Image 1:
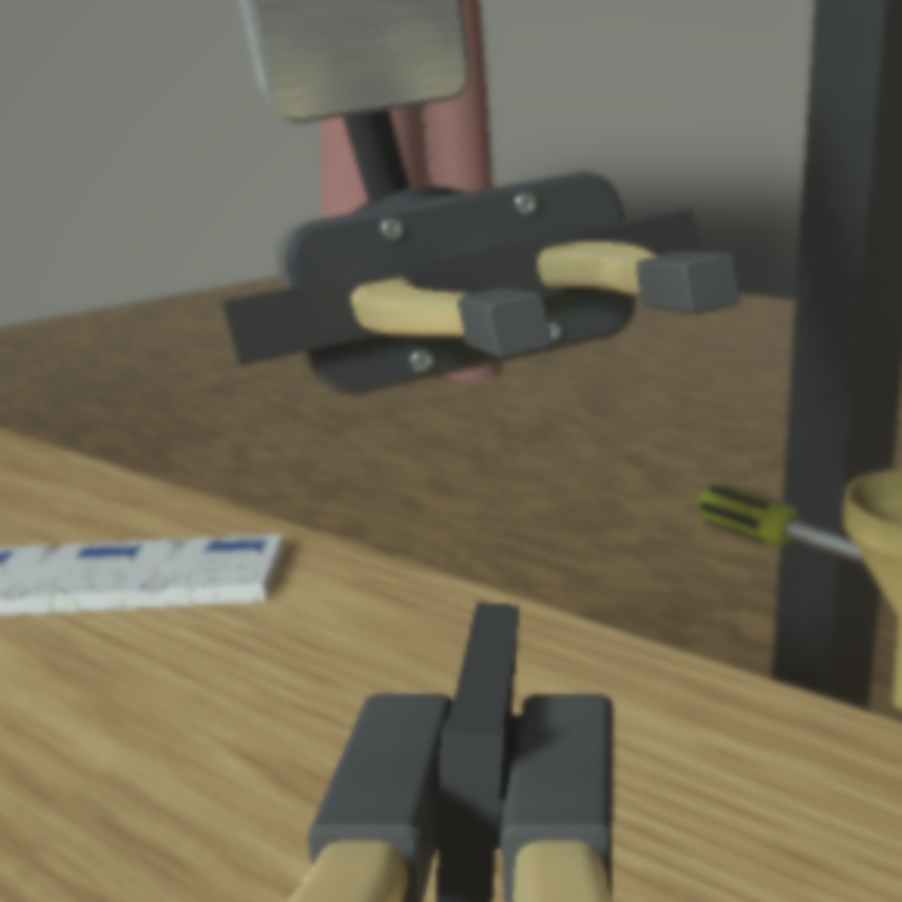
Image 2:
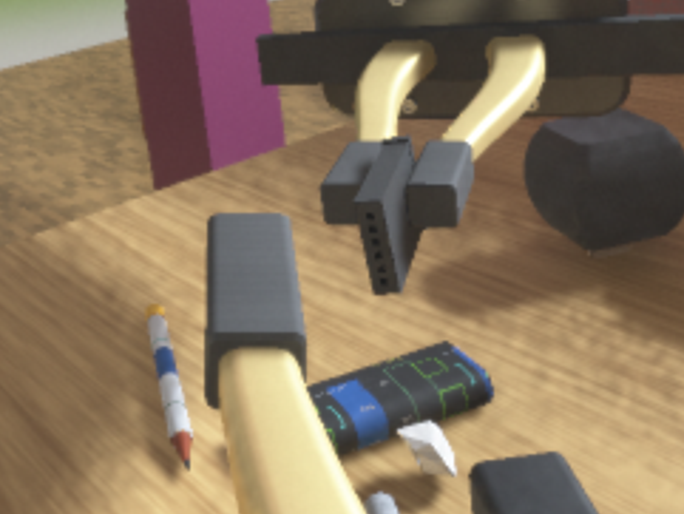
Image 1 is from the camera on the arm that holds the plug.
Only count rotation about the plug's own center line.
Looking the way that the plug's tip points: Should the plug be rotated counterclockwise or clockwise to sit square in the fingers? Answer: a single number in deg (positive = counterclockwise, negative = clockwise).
5
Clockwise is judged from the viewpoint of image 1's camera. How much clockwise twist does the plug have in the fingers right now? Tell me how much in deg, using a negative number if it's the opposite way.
5
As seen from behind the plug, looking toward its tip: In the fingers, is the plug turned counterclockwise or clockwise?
clockwise
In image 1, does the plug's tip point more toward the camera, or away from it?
away
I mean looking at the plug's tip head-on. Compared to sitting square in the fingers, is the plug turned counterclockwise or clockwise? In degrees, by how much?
counterclockwise, 5 degrees
